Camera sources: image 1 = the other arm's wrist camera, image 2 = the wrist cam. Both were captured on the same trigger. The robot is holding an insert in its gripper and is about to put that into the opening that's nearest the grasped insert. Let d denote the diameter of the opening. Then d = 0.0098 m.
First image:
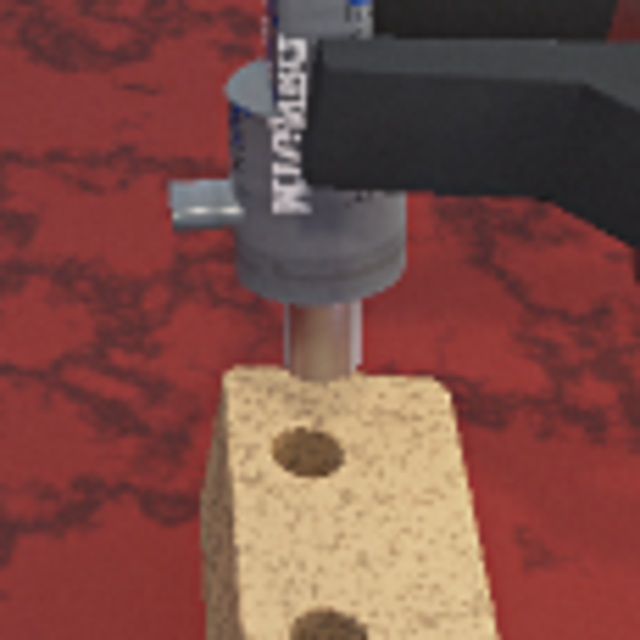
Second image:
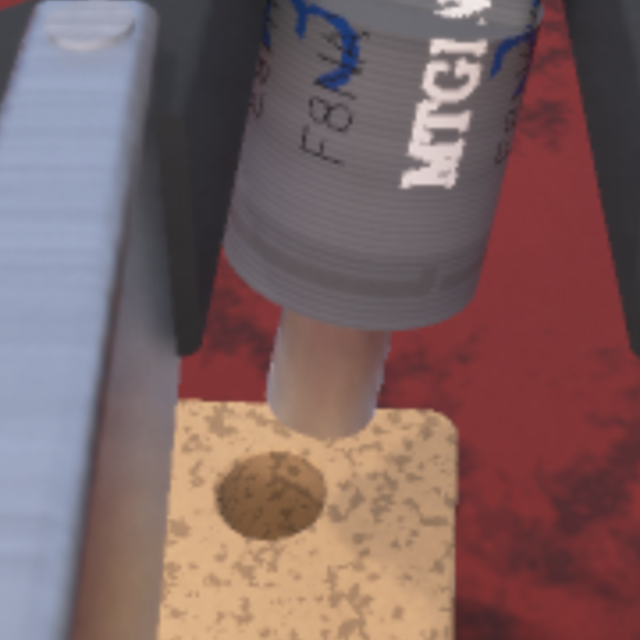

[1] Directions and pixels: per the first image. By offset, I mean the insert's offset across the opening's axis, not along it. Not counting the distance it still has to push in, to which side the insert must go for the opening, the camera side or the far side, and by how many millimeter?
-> To the camera side, 5 mm.

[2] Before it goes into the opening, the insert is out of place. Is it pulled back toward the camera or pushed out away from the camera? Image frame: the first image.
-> Pushed out

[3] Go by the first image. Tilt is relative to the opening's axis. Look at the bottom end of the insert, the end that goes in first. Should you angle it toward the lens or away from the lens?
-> away

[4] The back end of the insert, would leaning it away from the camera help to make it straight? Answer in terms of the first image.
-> No

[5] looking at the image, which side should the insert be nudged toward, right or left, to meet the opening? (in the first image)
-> right

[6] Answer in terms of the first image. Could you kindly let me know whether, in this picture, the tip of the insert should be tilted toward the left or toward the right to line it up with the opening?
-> The tip should be tilted toward the left.

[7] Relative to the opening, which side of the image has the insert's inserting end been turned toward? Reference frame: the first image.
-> Right
